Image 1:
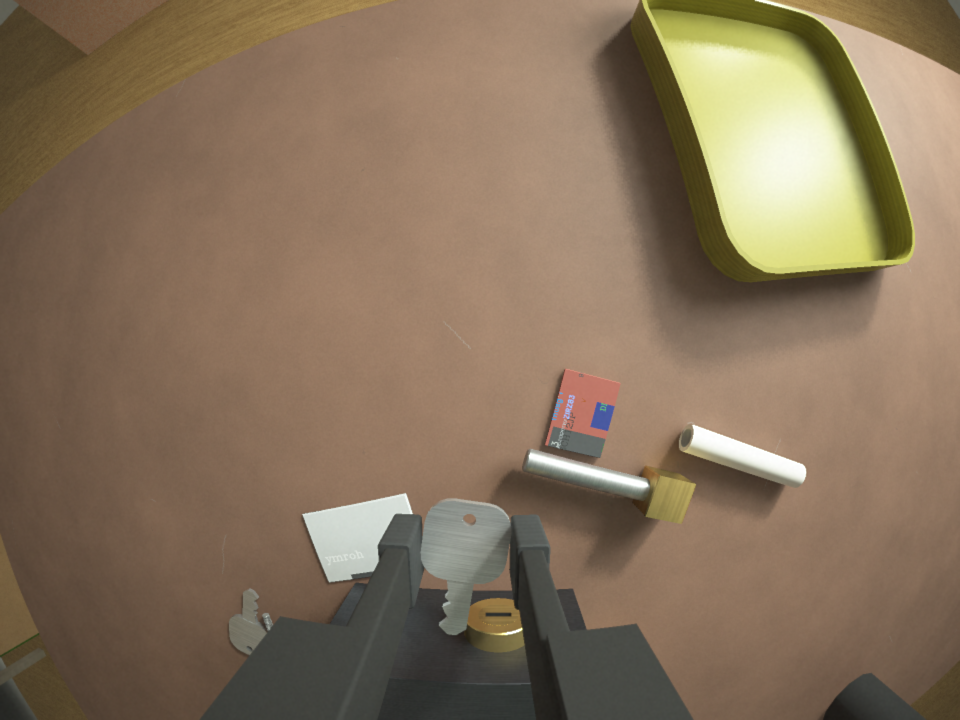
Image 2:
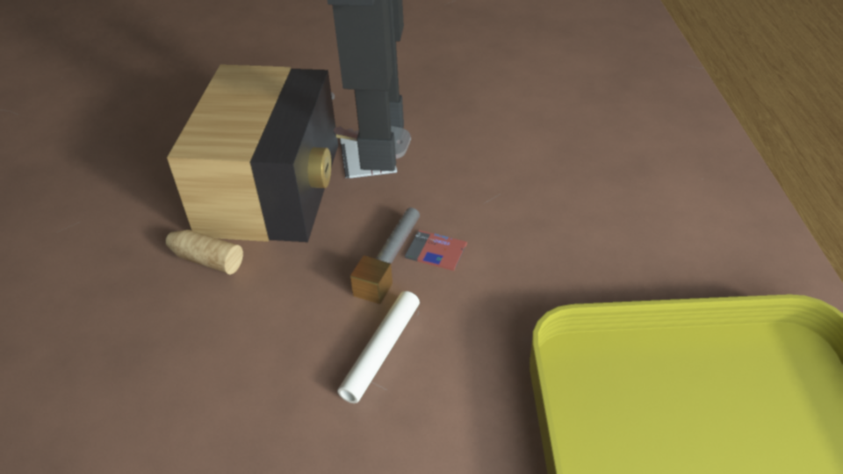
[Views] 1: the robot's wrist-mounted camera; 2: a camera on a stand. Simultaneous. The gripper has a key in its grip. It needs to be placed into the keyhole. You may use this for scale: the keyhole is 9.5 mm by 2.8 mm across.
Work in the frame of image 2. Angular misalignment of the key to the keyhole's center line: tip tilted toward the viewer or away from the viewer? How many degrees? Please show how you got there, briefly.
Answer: If it were straight, the key would be seen about 77° from end-on
It's seen about 73° from end-on
Its rear end leans 77 - 73 = 4° toward the viewer, so its tip points away from the viewer
So: Away, 4 degrees
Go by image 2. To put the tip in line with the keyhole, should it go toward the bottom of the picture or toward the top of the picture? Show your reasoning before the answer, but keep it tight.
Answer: Tip at [334, 130], keyhole at [326, 168]
Gap along the axis ≈ 3.7 mm
Pushed straight in, it lands at [328, 130]
Its miss has a component of 37.6 px toward the top of the picture
Scale that way ≈ 1.61 px/mm
Offset = 37.6 / 1.61 = 23.4 mm
So: Down
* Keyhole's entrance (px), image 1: [498, 614]
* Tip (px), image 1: [451, 633]
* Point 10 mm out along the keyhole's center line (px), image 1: [498, 592]
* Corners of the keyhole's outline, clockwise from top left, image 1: [485, 612], [511, 612], [511, 616], [485, 616]
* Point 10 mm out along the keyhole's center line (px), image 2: [342, 168]
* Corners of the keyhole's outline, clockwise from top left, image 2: [327, 161], [328, 165], [325, 174], [324, 171]
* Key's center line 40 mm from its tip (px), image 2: [395, 143]
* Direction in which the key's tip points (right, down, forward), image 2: [-0.97, -0.21, 0.14]
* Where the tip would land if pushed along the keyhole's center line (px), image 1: [451, 641]
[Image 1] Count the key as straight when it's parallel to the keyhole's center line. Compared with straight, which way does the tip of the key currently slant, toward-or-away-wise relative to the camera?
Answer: Toward the camera
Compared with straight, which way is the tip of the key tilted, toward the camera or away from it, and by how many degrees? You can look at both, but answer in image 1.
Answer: Toward the camera, 4°
